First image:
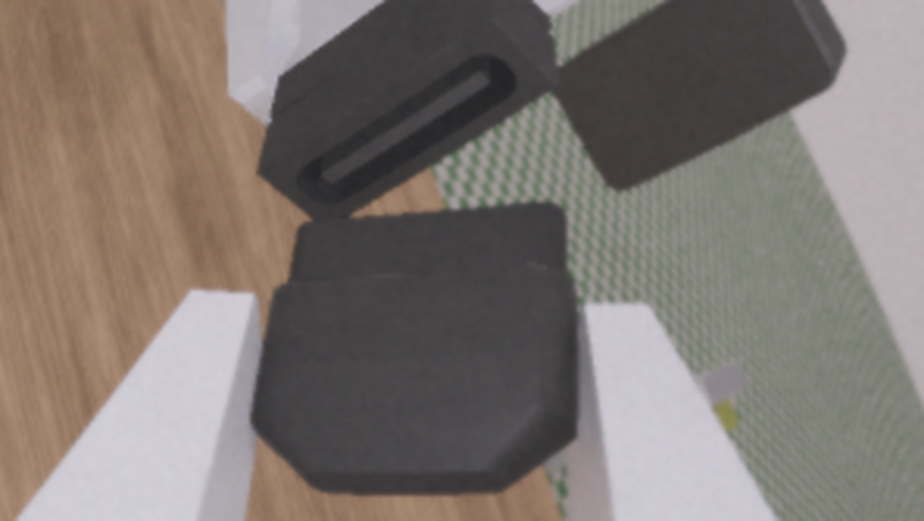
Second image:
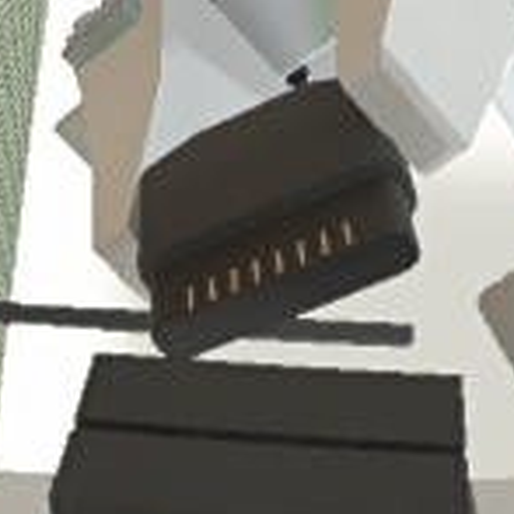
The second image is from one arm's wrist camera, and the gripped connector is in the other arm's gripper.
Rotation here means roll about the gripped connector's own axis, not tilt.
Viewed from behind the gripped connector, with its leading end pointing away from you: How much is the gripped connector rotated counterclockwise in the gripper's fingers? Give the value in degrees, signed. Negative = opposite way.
15
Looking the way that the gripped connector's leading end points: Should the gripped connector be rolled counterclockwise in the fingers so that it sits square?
no
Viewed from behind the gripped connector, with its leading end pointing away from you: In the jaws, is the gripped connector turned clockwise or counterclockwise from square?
counterclockwise
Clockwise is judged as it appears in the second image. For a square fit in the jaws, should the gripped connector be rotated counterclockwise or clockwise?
counterclockwise
